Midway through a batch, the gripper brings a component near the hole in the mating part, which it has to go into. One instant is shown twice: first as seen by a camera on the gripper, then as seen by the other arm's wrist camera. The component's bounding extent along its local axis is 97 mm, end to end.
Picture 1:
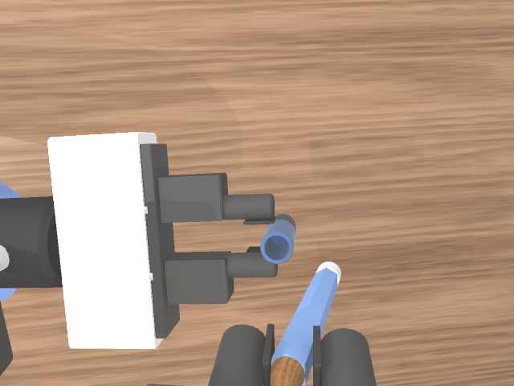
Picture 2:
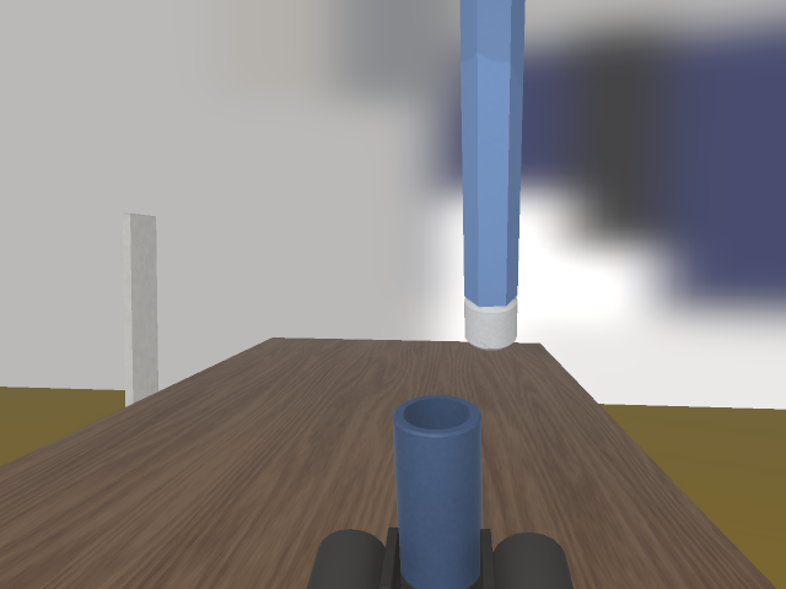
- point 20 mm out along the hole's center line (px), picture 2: x=433, y=299
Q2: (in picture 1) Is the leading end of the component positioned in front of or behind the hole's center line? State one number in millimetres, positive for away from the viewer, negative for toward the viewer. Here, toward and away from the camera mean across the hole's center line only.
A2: 8.5
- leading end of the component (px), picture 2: x=490, y=339
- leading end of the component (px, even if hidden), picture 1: x=329, y=272
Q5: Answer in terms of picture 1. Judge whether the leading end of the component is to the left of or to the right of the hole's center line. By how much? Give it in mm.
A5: right, 23.4 mm
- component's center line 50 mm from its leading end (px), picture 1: x=310, y=318
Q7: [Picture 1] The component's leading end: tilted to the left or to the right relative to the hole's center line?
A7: right
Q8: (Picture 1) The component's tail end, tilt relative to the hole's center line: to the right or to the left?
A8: left
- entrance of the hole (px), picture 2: x=436, y=413
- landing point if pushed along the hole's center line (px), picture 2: x=490, y=360
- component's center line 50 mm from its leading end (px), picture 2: x=492, y=76
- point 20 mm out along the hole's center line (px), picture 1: x=273, y=260
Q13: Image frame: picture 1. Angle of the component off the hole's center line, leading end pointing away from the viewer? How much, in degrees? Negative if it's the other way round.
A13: 0
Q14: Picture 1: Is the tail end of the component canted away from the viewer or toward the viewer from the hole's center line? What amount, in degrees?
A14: 0°
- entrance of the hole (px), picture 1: x=276, y=247
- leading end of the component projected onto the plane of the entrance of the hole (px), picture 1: x=328, y=269
